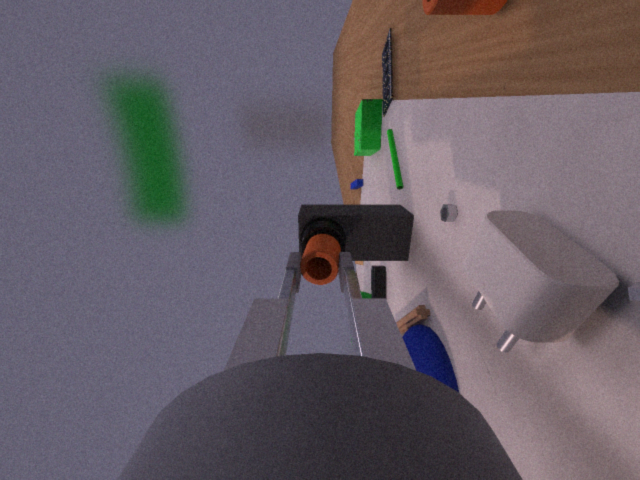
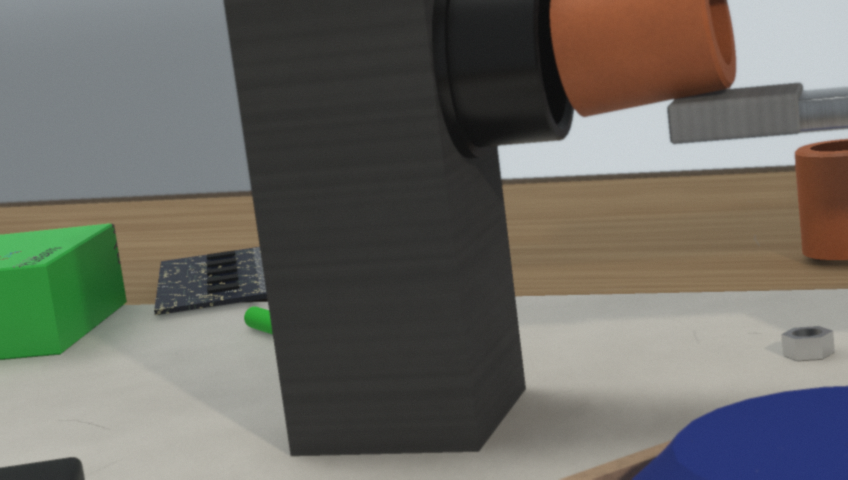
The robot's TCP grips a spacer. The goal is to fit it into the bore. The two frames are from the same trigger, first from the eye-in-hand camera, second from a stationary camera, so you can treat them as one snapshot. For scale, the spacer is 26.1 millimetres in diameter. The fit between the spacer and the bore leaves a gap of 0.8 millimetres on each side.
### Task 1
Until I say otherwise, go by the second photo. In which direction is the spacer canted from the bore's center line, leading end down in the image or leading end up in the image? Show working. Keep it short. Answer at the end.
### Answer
Leading end at (572, 51)
20 mm back along its center line: (672, 29)
If it were straight, that would be at (675, 41)
The difference has a component of 11.6 px up in the image
At about 5.29 px/mm, that's 11.6 / 5.29 = 2.2 mm
Its tail end leans asin(2.2 / 20) = 6° that way, so its leading end points down in the image
=> Down

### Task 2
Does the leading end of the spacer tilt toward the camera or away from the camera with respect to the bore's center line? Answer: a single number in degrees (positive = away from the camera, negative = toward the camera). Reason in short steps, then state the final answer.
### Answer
Leading end at (572, 51)
20 mm back along its center line: (672, 29)
If it were straight, that would be at (675, 41)
The difference has a component of 0.9 px toward the camera
At about 0.77 px/mm, that's 0.9 / 0.77 = 1.2 mm
Its tail end leans asin(1.2 / 20) = 3° that way, so its leading end points away from the camera
=> 3
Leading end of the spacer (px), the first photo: (323, 249)
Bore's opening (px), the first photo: (323, 247)
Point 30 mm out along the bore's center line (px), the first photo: (323, 264)
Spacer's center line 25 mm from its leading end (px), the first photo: (319, 265)
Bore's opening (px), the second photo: (556, 53)
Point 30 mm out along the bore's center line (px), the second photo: (710, 37)
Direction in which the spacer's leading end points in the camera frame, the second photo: [-0.92, 0.16, 0.37]
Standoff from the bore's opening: 3.3 mm
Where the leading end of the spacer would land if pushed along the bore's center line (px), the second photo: (556, 53)
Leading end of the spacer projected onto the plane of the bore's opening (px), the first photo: (323, 248)

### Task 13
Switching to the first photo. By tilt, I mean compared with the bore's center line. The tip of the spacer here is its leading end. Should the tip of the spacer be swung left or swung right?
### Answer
It should be swung left.

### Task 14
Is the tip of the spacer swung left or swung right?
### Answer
It's swung right.
